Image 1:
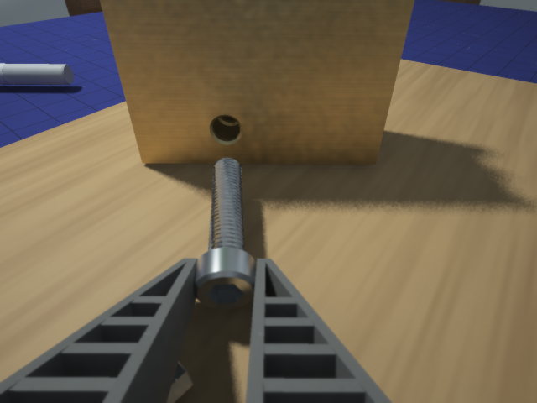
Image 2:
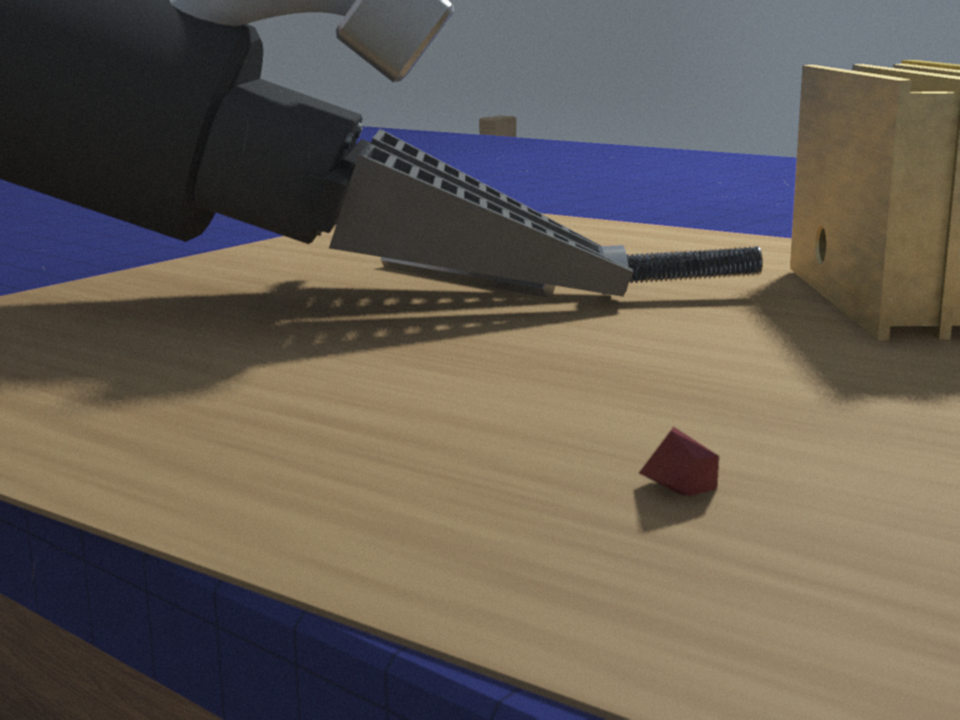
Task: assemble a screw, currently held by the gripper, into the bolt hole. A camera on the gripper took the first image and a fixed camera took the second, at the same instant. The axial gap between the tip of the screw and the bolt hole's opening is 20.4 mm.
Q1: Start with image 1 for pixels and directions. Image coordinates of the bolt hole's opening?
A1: (226, 130)

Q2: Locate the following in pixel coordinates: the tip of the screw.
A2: (227, 168)

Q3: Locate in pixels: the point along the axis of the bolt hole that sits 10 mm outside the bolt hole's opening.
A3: (223, 142)

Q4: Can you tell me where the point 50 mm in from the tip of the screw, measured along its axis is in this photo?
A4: (225, 285)

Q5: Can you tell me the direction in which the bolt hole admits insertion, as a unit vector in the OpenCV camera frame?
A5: [0.00, -0.62, 0.78]

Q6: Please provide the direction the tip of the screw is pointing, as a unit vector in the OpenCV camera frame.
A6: [-0.08, -0.65, 0.76]

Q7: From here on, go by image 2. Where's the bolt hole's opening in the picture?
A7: (820, 244)

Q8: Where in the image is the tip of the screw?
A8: (758, 260)

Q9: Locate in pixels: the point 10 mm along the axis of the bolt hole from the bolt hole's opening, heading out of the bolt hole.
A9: (789, 244)

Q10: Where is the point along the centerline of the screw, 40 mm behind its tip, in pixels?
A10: (637, 268)

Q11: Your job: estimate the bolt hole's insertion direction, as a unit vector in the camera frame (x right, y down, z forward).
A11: [1.00, -0.01, 0.00]

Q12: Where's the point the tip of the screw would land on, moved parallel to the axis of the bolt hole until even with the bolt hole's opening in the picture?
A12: (821, 260)

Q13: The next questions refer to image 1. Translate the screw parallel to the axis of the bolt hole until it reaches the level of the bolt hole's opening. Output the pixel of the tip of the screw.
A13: (232, 140)

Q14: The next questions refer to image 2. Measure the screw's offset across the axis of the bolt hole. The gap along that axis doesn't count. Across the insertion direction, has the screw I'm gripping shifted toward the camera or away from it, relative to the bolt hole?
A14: It has shifted toward the camera.

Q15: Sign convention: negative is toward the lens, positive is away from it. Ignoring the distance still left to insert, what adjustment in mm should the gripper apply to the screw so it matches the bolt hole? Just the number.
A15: 1

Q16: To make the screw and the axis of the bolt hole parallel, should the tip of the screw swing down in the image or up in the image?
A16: Down

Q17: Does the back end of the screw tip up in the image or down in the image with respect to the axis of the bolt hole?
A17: Down

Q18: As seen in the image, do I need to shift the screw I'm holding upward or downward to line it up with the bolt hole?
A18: upward

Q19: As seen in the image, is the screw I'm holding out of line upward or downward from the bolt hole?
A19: downward

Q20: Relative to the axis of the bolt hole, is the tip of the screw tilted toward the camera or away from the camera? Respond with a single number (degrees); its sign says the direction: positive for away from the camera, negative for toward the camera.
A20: 4

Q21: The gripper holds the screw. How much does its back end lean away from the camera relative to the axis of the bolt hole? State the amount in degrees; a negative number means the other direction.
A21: -4

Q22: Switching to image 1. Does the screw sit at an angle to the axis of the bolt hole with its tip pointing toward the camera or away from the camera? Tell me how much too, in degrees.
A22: Toward, 1 degree
